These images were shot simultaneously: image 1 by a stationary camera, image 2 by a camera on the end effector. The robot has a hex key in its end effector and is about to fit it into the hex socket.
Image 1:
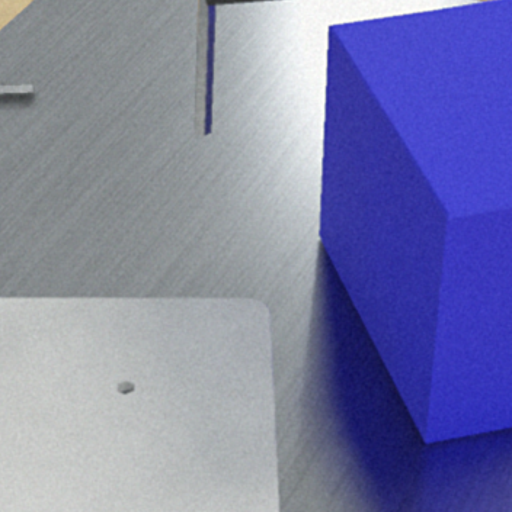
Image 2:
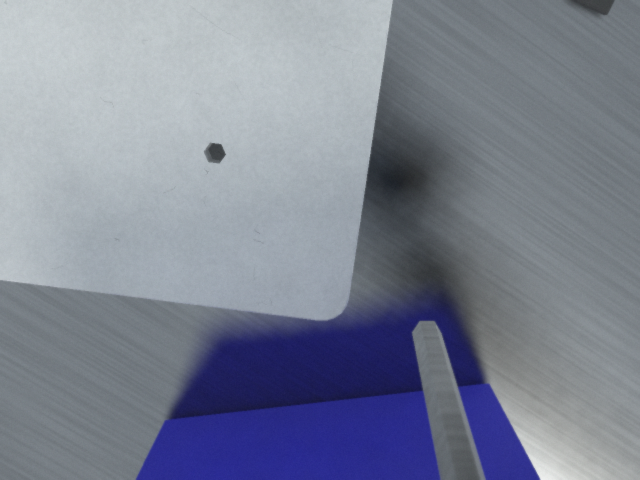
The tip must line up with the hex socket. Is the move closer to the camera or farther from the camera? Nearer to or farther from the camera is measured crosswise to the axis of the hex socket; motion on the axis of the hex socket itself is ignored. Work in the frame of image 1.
Closer

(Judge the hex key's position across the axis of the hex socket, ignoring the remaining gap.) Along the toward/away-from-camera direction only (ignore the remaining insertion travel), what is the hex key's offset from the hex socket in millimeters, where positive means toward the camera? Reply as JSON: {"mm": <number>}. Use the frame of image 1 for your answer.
{"mm": -36.5}

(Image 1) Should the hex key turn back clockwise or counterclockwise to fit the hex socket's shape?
clockwise

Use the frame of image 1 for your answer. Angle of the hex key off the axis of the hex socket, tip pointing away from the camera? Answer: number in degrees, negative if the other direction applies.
2.4

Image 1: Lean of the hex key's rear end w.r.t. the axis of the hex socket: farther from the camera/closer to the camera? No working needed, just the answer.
Closer
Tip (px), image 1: (202, 131)
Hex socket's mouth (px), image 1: (125, 387)
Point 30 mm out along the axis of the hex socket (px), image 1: (120, 274)
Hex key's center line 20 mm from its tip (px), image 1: (205, 51)
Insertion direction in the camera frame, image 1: [0.03, 0.80, 0.60]
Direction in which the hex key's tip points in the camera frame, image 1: [-0.01, 0.78, 0.63]
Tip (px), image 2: (426, 332)
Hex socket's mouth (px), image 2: (214, 153)
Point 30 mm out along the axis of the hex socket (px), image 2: (178, 173)
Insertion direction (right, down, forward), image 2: [0.02, -0.23, 0.97]
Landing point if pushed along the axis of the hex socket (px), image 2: (398, 260)
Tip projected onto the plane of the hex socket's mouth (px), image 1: (204, 272)
